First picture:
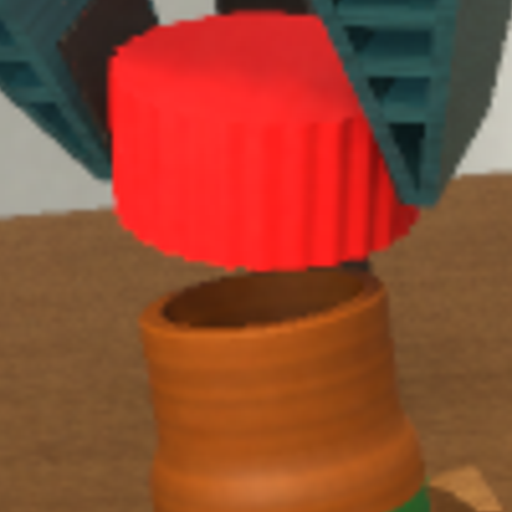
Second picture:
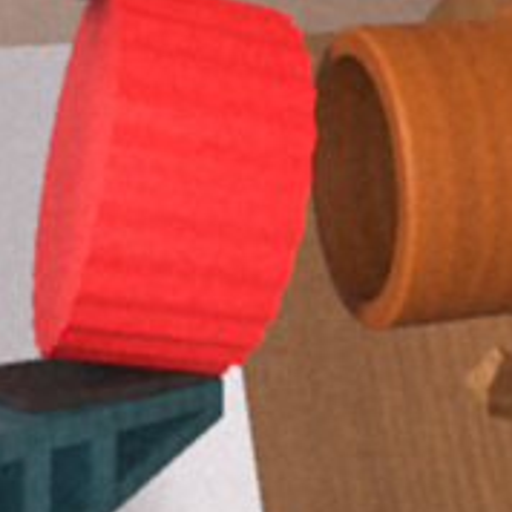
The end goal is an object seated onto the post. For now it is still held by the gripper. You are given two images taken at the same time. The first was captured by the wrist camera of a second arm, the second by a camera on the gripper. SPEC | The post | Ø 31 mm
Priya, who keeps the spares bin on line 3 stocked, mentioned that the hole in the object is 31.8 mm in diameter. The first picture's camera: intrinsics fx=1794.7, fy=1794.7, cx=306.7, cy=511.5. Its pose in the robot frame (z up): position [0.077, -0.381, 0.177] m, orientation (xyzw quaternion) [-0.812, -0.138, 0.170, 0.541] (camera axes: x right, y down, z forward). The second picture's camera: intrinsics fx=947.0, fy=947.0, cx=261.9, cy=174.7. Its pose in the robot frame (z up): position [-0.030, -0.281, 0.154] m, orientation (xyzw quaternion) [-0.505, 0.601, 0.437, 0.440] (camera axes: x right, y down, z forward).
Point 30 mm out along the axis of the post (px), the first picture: (227, 50)
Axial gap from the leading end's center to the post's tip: 10.9 mm
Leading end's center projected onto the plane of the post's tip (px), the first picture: (279, 288)
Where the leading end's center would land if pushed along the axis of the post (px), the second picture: (337, 180)
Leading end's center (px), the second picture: (237, 189)
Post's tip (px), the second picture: (351, 179)
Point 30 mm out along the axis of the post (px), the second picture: (50, 204)

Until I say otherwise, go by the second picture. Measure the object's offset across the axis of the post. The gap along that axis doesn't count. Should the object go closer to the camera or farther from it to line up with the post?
Closer

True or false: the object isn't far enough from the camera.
False

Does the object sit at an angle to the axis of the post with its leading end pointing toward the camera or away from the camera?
Away

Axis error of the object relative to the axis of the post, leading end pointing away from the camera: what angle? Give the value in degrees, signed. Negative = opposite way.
7
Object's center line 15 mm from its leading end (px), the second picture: (95, 165)

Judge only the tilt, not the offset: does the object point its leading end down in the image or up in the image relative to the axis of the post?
Down
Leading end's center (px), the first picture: (267, 202)
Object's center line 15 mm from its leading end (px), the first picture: (269, 84)
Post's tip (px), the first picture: (262, 298)
